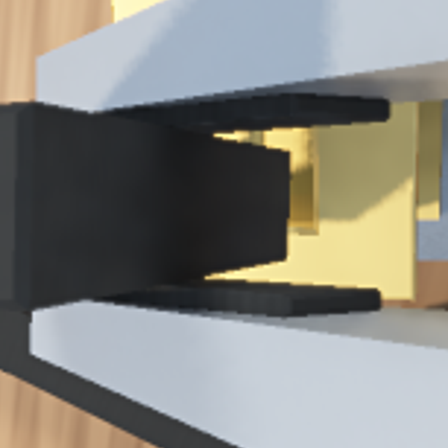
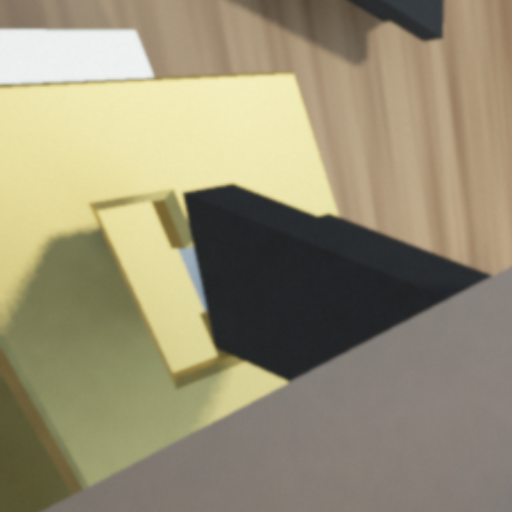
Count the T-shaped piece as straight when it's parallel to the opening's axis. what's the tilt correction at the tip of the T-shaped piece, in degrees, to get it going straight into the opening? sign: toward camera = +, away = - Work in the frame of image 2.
-5°

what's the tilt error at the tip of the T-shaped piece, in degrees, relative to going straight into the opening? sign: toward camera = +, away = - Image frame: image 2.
+5°

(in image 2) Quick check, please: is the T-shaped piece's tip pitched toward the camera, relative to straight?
Yes

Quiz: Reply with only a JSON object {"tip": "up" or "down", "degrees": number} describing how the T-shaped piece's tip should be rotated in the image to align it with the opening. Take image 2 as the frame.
{"tip": "down", "degrees": 18}

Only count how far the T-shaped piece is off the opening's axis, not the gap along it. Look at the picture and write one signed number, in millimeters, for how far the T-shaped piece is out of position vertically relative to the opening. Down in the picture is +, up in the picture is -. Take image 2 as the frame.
-3 mm

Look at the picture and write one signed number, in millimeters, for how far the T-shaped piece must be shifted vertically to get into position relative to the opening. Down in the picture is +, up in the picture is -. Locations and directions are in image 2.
+3 mm
